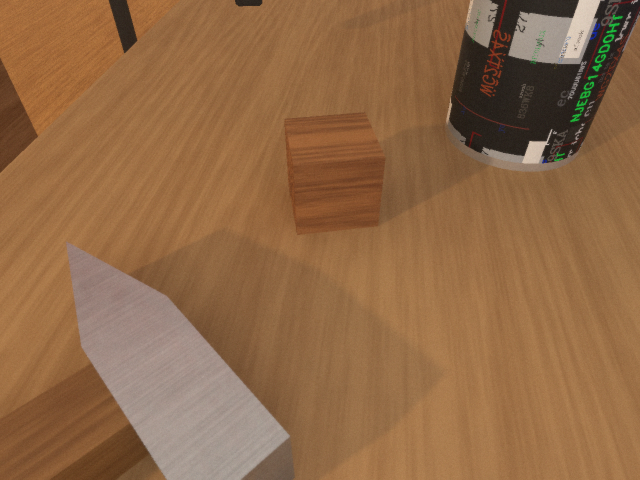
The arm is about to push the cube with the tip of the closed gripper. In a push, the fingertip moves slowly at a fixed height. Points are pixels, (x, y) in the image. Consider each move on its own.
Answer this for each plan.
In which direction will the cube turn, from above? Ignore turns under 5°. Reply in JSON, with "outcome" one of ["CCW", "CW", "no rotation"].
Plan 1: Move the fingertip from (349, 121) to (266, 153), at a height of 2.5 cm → {"outcome": "CCW"}
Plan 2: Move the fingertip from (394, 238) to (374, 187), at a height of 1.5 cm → {"outcome": "CCW"}
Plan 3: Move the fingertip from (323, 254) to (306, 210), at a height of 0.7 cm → {"outcome": "CW"}
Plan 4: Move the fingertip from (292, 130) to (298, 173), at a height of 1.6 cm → {"outcome": "CCW"}
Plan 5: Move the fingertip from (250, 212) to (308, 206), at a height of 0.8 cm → {"outcome": "CCW"}
